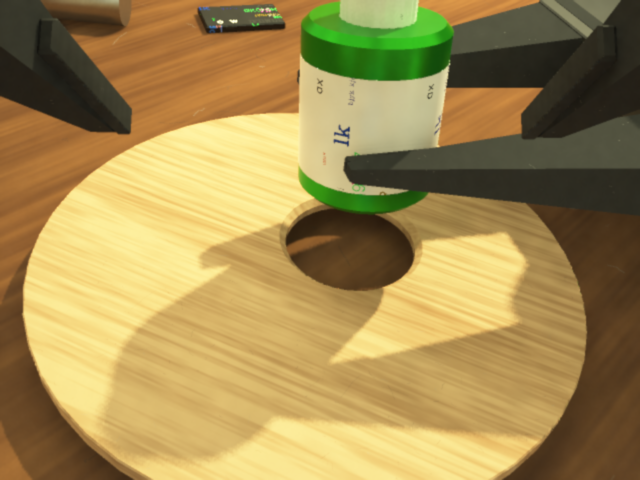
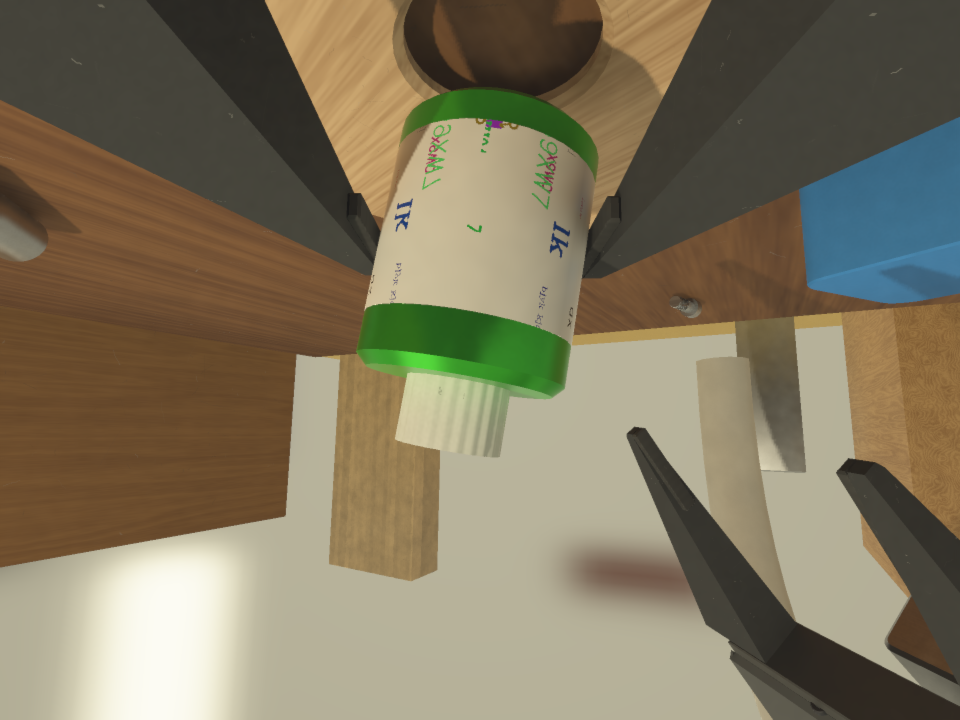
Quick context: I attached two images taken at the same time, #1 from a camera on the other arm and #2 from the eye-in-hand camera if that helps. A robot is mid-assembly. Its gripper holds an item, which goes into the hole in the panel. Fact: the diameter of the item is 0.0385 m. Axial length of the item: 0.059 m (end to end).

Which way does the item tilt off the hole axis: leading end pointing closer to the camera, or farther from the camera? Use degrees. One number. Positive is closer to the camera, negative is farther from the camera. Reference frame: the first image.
+8.0
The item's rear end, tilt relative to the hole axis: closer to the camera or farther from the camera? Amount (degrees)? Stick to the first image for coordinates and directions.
Farther, 8.0°
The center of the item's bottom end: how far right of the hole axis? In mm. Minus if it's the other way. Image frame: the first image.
+1
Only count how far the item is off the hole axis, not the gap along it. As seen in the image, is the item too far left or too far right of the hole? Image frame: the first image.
Too far right
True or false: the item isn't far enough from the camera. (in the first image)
False
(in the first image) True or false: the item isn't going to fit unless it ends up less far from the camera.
True
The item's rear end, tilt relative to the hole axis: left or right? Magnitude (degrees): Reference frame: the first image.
Left, 4.2°
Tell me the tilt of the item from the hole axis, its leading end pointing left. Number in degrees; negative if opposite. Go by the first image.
-4.2
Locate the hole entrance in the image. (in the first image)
(351, 238)
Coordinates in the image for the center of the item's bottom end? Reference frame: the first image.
(364, 183)
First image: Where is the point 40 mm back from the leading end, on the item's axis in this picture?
(375, 46)
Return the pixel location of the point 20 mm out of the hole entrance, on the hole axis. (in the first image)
(359, 187)
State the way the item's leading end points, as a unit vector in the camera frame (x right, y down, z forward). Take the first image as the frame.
[-0.04, 0.83, 0.56]
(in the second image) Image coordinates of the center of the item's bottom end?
(501, 147)
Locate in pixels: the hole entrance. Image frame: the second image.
(502, 55)
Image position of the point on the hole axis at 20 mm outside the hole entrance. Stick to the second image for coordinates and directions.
(501, 145)
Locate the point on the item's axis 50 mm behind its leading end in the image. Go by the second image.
(456, 397)
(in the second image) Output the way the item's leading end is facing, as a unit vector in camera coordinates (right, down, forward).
[0.17, -0.98, 0.13]
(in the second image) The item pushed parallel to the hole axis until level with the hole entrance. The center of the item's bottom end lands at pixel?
(501, 51)
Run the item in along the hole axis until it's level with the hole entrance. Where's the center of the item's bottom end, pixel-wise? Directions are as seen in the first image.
(355, 237)
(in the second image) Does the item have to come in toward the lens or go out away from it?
out
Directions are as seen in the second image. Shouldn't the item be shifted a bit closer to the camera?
No
